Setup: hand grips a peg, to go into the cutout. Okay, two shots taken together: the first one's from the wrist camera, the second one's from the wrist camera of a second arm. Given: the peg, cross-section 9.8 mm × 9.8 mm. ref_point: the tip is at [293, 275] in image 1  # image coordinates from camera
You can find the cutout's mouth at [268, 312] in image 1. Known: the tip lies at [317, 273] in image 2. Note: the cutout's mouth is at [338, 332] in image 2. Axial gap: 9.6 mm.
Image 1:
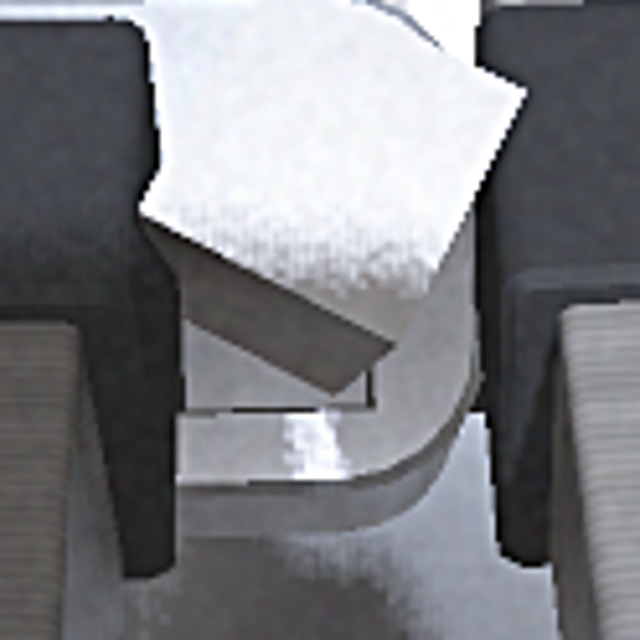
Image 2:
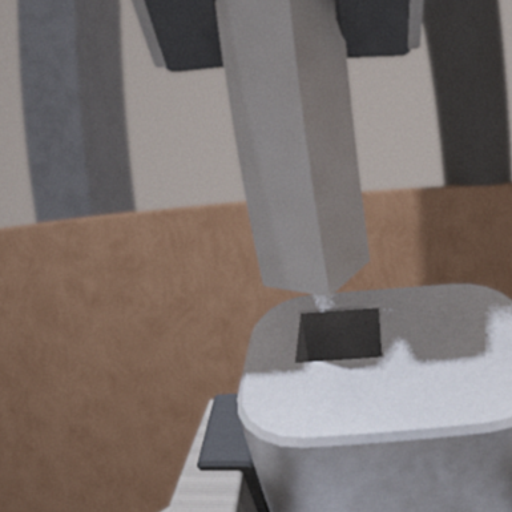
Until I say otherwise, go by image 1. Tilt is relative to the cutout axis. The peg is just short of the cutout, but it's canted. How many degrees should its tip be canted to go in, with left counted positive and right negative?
-2.8°

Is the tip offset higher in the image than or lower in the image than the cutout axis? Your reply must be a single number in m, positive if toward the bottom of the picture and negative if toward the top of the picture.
-0.0006

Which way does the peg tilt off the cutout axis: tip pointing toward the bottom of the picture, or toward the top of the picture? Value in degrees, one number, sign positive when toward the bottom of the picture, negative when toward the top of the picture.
-4.7

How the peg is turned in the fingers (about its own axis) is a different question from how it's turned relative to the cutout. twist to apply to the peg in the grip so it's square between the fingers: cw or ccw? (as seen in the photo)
ccw

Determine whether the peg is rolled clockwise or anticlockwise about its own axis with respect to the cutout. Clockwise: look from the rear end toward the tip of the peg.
clockwise

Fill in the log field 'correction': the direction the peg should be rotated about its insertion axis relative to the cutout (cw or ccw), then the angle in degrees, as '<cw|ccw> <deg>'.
ccw 28.9

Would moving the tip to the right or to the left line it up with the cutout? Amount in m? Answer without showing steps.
left, 0.0016 m
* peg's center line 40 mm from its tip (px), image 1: [323, 182]
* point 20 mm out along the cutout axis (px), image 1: [256, 250]
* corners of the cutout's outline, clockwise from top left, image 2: [300, 311], [378, 305], [382, 355], [294, 361]
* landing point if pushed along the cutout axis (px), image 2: [326, 335]
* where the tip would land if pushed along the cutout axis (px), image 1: [297, 303]
